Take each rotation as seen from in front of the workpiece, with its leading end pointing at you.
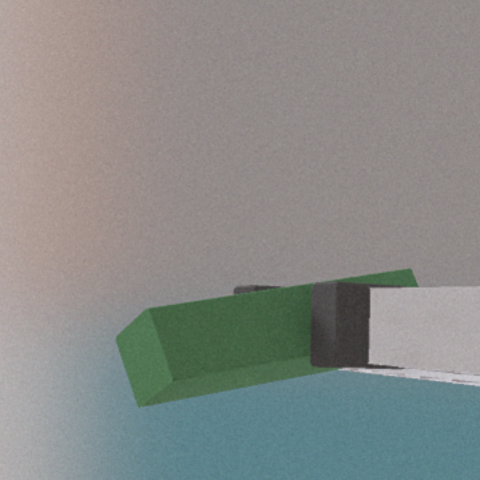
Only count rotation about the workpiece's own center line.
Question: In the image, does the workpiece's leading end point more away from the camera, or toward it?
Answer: Toward
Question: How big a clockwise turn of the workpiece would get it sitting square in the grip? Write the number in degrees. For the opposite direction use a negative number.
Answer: 23.1
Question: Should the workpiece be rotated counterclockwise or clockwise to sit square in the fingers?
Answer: Clockwise
